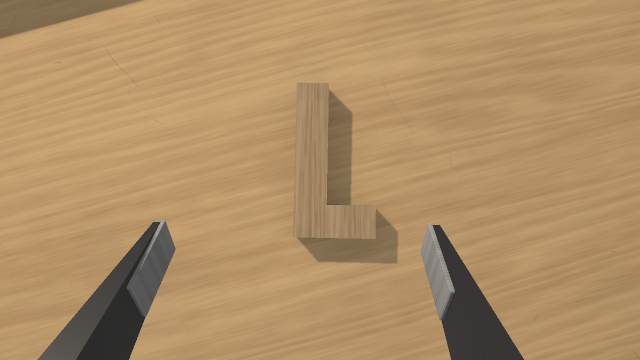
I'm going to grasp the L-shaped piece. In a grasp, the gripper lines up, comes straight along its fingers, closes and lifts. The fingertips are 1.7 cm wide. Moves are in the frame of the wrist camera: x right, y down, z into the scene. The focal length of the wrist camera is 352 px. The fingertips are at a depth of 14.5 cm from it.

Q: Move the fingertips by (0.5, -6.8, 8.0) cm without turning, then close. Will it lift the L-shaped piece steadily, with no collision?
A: Yes.

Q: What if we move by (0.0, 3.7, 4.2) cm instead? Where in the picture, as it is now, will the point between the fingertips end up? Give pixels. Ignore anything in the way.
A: (302, 293)

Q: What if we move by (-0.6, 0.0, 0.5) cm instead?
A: (283, 234)

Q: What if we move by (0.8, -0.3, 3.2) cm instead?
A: (317, 220)

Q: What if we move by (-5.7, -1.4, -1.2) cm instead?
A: (143, 204)

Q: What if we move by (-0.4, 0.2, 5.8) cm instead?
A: (297, 223)

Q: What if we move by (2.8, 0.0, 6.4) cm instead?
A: (351, 218)
